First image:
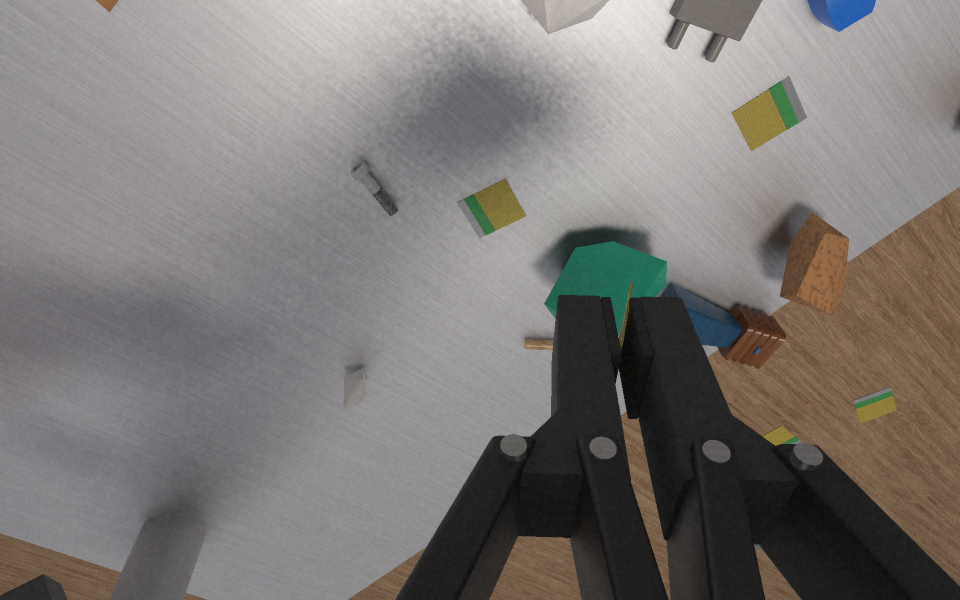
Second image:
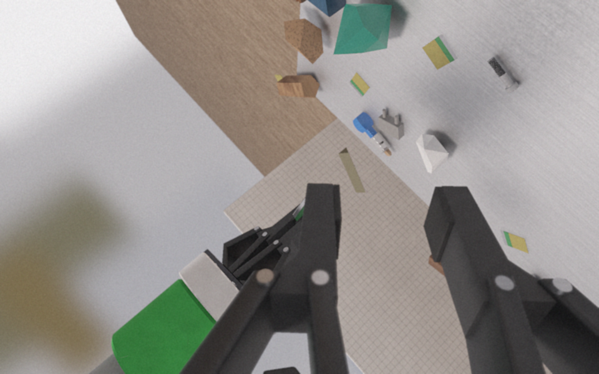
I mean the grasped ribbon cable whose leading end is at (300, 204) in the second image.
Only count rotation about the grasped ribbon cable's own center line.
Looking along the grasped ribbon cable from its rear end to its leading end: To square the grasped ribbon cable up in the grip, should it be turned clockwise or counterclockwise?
Counterclockwise
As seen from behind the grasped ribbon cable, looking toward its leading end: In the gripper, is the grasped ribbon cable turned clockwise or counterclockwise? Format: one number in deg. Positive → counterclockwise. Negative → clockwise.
-15
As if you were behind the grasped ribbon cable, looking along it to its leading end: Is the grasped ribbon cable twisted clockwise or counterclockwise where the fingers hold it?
Clockwise
